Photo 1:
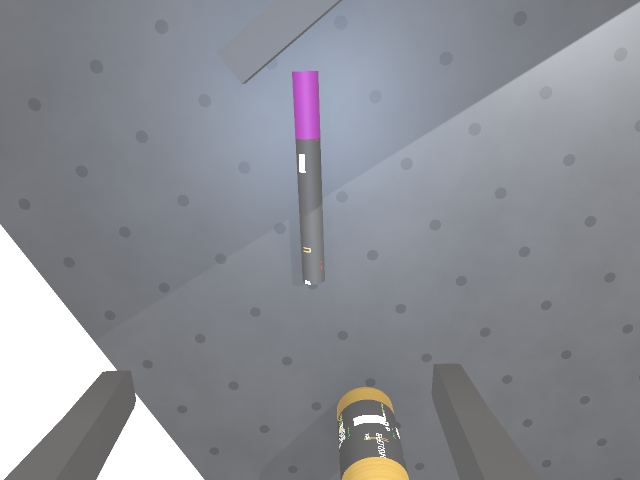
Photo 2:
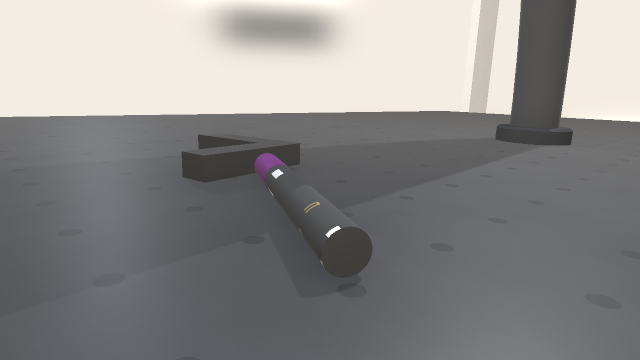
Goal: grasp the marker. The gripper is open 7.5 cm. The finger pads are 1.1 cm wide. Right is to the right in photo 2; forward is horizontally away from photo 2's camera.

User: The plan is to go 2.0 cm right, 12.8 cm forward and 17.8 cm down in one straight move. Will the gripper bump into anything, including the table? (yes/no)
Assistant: no
